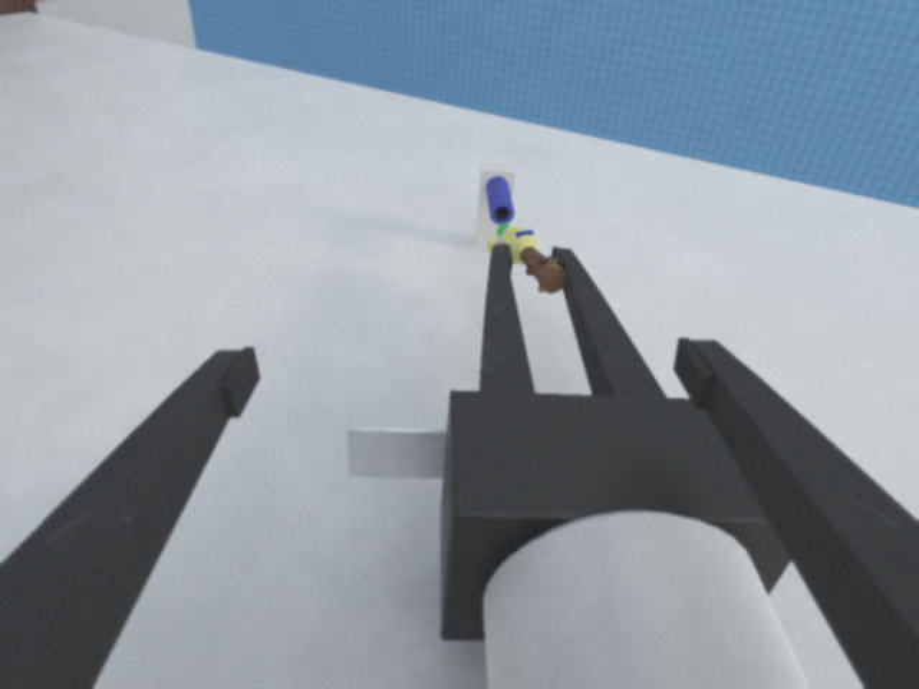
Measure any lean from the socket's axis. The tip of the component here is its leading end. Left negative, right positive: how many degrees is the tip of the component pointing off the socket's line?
-22°
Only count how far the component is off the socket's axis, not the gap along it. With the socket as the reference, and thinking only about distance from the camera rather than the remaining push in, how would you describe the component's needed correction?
Closer to the camera
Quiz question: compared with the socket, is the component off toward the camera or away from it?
Away from it
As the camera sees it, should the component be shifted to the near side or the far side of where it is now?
the near side
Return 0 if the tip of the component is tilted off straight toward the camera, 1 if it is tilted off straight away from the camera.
0
